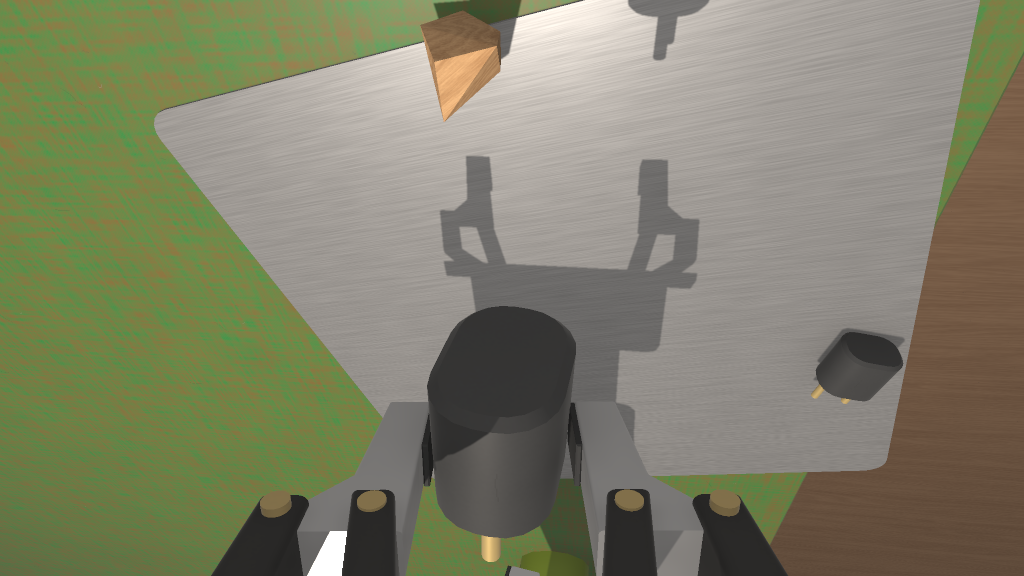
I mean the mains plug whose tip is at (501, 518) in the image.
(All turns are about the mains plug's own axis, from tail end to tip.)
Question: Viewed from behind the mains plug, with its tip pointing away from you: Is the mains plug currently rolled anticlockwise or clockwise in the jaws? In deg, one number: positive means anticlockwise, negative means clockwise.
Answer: -14.0

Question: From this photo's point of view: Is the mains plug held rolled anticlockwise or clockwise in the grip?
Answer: Clockwise

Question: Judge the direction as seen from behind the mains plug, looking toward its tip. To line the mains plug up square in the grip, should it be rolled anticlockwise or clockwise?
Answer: Anticlockwise
